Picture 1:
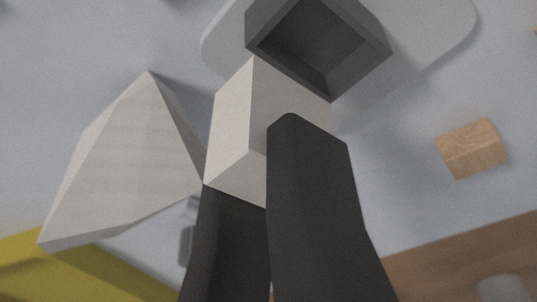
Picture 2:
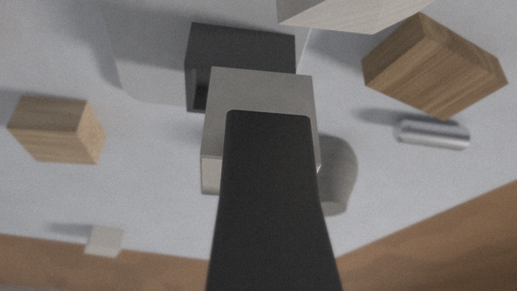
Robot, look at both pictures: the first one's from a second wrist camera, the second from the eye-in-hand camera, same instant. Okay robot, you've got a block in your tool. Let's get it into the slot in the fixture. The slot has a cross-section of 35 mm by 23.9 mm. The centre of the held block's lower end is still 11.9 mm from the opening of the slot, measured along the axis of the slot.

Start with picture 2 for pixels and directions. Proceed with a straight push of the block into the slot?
No. Tilt the block's tail end 5.2° further from the camera, pivoting on its leading end. Move the block 7.6 mm to the left and 16.8 mm further from the camera. Then push it straight in.

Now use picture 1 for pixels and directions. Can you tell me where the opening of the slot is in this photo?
[320, 50]

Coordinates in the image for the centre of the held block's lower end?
[273, 97]

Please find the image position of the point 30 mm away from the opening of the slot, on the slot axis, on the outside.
[335, 114]

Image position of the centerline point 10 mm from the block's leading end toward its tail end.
[273, 120]

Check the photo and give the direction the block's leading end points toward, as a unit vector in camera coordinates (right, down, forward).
[0.01, -0.80, 0.60]

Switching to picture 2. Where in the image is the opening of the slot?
[237, 95]

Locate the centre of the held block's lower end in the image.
[258, 92]

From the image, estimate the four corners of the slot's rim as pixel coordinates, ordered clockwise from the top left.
[191, 68], [287, 80], [276, 117], [192, 109]

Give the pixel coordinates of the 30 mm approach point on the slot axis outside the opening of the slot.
[232, 162]

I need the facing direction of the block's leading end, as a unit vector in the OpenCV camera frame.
[0.01, -0.80, 0.60]

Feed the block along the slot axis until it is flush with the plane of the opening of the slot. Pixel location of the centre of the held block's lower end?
[259, 66]

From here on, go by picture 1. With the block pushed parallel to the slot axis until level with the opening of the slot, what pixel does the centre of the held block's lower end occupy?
[271, 74]

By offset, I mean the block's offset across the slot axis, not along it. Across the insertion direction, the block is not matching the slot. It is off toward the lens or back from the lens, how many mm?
Back from the lens, 6.0 mm.

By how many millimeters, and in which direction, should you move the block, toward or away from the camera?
6.0 mm toward the camera
